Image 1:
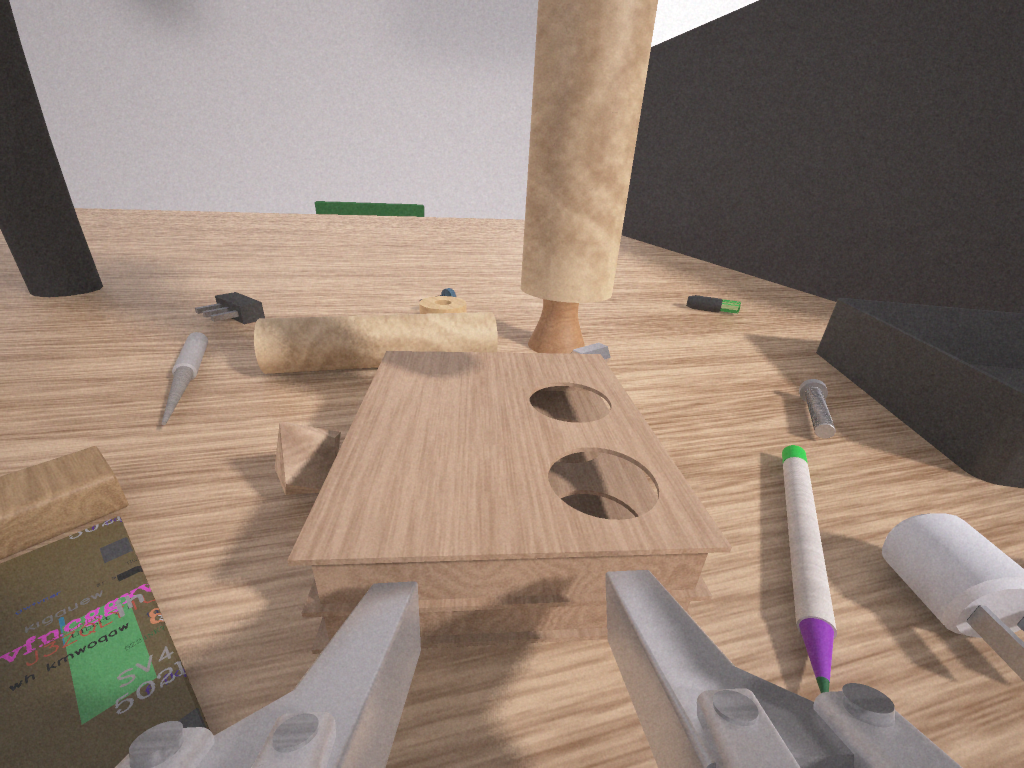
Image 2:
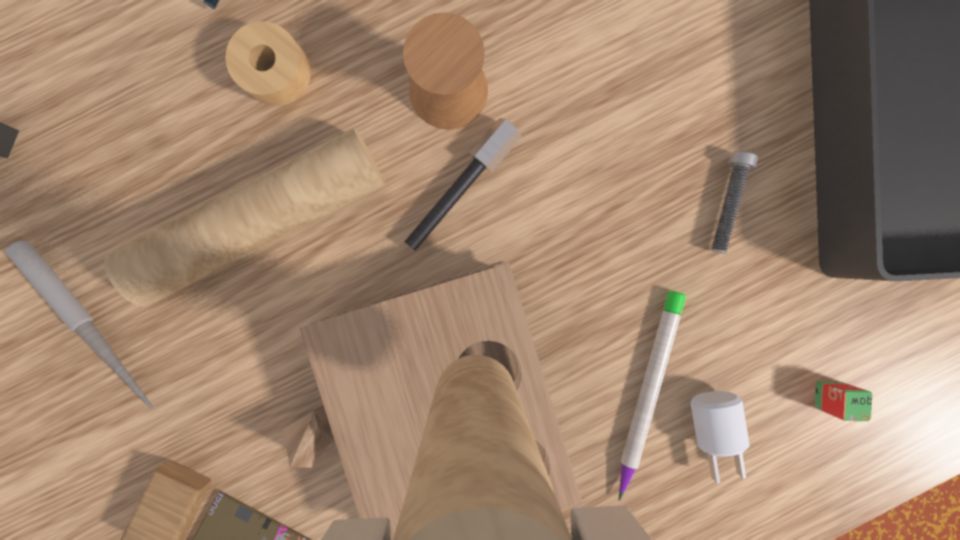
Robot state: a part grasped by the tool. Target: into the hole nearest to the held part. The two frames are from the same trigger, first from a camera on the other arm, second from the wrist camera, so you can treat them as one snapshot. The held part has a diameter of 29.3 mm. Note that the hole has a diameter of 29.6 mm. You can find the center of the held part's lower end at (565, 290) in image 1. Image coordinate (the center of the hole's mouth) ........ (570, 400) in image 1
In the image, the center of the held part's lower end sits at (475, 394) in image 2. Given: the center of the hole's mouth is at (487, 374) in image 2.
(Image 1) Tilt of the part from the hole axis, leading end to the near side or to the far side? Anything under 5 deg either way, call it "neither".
neither

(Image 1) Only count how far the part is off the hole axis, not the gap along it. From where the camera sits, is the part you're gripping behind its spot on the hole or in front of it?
Behind

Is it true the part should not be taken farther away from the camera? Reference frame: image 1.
Yes

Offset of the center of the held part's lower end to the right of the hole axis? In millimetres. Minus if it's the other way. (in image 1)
-5.8

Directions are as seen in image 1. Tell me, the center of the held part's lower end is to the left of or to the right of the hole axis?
Left
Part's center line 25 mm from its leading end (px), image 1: (574, 206)
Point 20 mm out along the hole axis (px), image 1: (576, 349)
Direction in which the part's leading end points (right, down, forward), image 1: [-0.05, 0.90, 0.44]
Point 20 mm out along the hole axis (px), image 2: (489, 384)
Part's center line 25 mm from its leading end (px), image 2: (476, 413)
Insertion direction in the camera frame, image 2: [-0.02, -0.02, 1.00]
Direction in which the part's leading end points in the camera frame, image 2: [-0.02, -0.01, 1.00]
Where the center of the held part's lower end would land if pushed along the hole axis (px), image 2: (474, 372)
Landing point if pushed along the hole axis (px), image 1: (554, 397)
